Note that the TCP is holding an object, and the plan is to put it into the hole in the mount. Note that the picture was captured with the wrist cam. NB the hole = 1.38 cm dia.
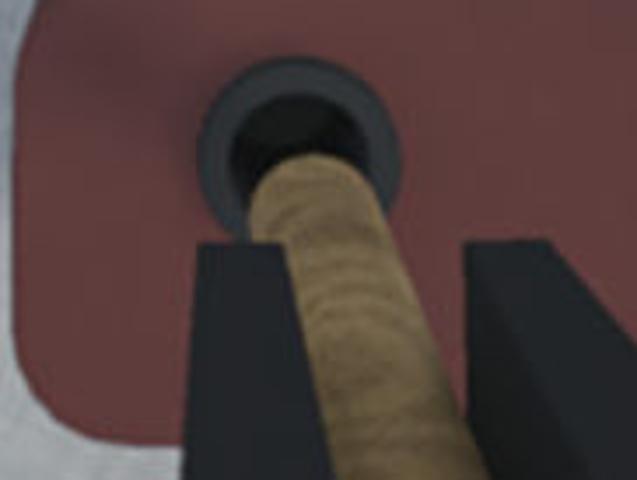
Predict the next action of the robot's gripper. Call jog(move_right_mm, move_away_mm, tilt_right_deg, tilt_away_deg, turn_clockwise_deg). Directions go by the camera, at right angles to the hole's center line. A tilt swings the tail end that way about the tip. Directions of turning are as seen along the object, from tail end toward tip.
jog(0.1, -0.7, 0, 0, 0)
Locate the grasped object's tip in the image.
[314, 220]
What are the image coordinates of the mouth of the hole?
[299, 164]
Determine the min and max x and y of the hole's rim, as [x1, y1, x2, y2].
[228, 92, 372, 236]
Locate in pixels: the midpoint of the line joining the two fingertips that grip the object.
[377, 427]
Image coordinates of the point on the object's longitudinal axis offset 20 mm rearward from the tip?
[340, 311]
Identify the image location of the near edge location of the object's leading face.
[297, 158]
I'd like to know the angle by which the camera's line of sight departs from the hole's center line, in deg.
17.7
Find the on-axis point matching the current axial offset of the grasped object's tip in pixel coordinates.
[313, 212]
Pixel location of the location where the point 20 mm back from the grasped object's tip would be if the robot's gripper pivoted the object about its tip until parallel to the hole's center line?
[340, 311]
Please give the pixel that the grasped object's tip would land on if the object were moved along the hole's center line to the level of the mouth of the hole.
[300, 171]
